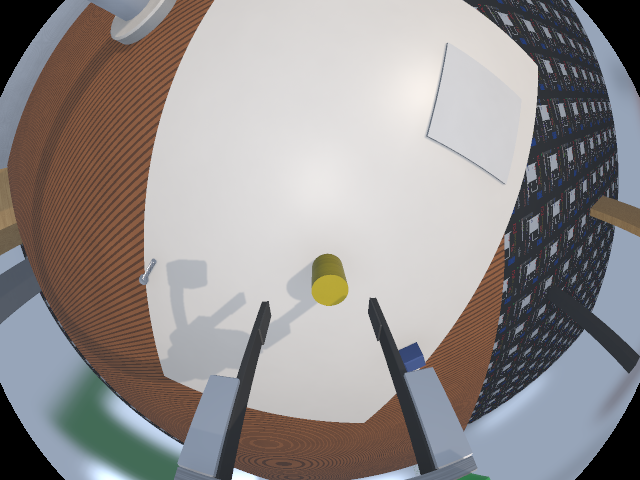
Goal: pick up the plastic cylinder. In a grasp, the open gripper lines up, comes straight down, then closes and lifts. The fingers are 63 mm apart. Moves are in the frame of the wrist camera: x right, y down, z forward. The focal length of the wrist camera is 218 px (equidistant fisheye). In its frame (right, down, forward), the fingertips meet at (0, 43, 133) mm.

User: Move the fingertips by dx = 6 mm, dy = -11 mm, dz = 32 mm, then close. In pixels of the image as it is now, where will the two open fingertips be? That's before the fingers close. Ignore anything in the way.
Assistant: (285, 282) and (367, 279)

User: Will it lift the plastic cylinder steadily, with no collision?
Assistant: Yes
